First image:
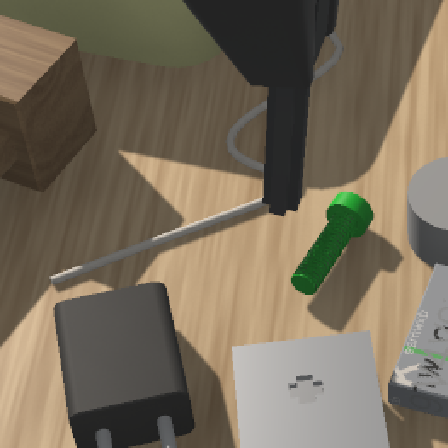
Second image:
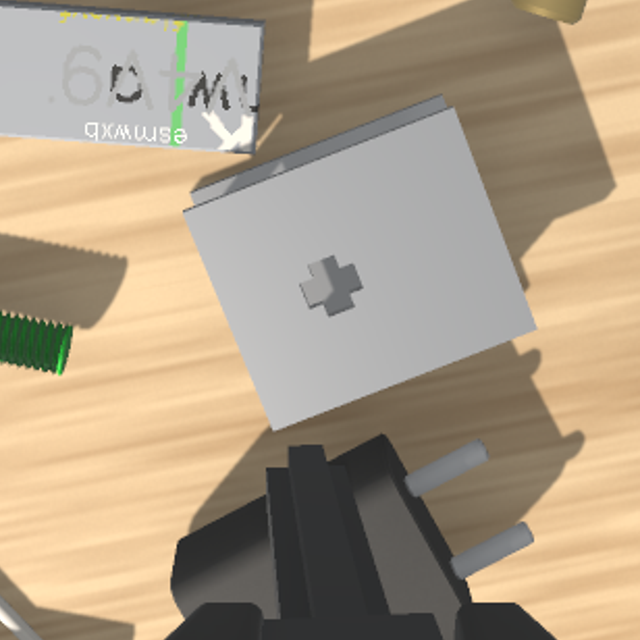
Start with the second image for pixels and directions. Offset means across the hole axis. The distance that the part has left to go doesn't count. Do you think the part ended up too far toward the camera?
No
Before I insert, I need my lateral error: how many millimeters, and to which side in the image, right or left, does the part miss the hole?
6.0 mm, left
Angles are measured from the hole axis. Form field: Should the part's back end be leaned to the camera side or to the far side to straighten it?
The back end should be leaned 7.1° to the far side.
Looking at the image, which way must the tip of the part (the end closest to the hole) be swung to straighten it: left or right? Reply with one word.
right
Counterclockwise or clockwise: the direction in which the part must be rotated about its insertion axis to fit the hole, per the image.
counterclockwise
